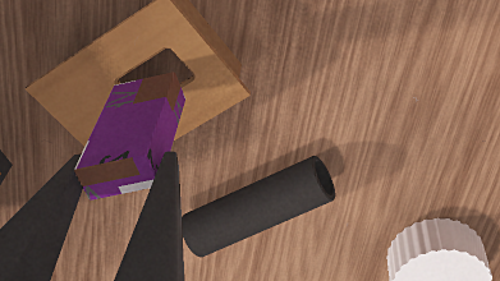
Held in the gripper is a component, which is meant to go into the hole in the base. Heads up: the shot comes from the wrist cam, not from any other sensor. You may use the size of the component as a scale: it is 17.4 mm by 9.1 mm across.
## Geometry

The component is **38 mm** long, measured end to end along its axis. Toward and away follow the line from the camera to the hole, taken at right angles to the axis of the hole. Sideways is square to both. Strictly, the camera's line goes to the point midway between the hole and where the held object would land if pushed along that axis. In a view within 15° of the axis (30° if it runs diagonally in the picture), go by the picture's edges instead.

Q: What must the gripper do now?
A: Roll the component 20° counterclockwise, as seen from its rear end. Then guide it straight in.
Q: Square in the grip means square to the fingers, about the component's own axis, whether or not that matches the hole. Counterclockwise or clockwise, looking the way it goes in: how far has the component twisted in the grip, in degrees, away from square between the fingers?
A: counterclockwise, 12 degrees
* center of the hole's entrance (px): x=154, y=79
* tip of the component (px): x=150, y=92
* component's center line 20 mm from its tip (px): x=134, y=133
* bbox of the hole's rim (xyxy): [115, 47, 194, 109]
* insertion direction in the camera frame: [-0.01, -0.53, 0.85]
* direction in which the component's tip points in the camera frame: [-0.01, -0.53, 0.85]
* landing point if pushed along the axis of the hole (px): x=154, y=79
